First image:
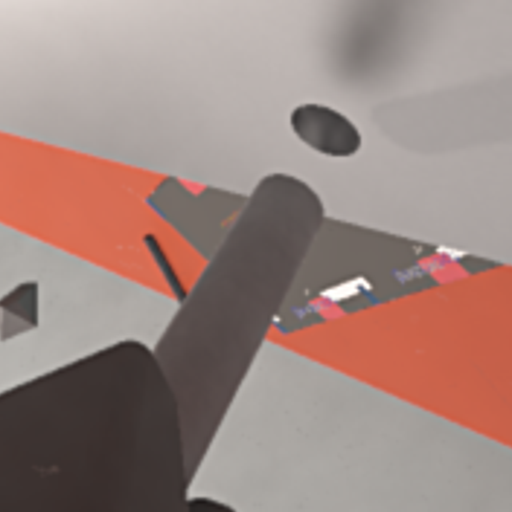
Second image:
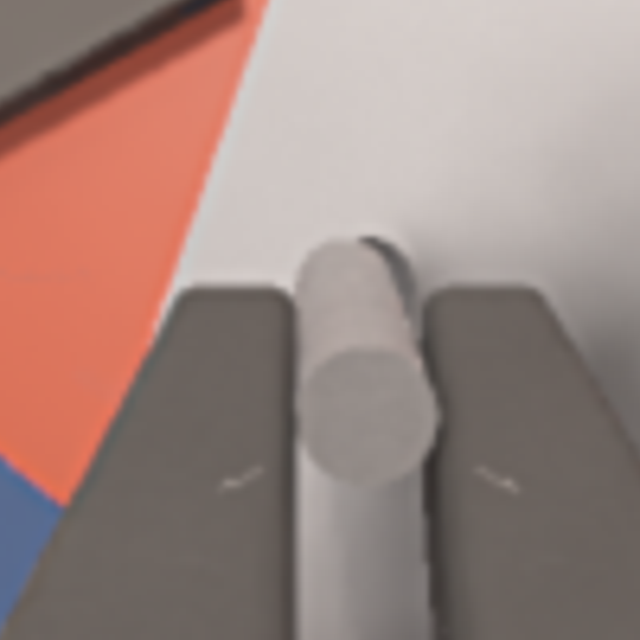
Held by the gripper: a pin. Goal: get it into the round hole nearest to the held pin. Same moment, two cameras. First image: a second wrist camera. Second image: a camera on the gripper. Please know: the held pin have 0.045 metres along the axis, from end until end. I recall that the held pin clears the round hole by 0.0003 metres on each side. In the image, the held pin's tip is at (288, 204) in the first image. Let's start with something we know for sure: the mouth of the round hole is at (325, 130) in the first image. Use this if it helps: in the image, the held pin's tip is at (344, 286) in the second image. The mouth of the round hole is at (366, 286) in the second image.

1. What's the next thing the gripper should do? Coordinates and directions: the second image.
Swing the pin's back end 12 deg left and 8 deg up in the image, pivoting on its tip. Then slide it straight in.

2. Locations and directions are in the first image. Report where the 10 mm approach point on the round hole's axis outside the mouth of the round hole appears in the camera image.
(289, 203)

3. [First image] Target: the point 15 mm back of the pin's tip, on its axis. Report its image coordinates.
(227, 312)

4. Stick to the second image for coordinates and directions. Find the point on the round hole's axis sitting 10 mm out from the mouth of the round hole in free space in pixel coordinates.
(344, 286)

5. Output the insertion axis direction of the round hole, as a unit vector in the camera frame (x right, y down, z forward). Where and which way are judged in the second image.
[0.20, 0.02, 0.98]

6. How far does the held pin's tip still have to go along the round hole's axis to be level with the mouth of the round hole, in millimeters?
10 mm

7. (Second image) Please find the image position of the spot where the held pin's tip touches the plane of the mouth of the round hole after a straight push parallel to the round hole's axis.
(367, 286)

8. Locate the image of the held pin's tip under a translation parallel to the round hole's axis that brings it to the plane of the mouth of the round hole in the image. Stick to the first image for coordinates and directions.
(325, 130)
